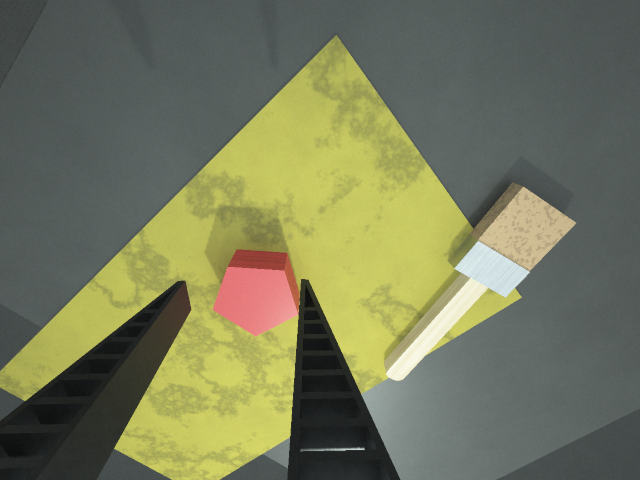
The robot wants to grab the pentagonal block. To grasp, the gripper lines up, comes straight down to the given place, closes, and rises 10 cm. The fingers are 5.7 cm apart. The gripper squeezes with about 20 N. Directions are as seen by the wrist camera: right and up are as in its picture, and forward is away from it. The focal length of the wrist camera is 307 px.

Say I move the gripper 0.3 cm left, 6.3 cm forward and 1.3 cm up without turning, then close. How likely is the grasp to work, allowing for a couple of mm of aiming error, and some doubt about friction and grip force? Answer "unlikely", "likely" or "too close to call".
too close to call

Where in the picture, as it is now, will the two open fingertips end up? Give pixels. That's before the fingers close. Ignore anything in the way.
(222, 261) and (302, 260)

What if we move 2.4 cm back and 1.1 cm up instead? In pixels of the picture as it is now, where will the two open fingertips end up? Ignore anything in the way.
(164, 279) and (298, 278)

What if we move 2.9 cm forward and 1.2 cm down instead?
(209, 306) and (304, 305)

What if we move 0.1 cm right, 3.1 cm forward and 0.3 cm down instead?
(211, 290) and (305, 289)

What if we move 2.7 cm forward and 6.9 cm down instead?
(207, 403) and (304, 402)

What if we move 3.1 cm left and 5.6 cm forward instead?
(178, 280) and (261, 279)

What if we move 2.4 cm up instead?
(188, 248) and (301, 247)

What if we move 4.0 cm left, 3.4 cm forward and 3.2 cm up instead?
(147, 233) and (240, 232)
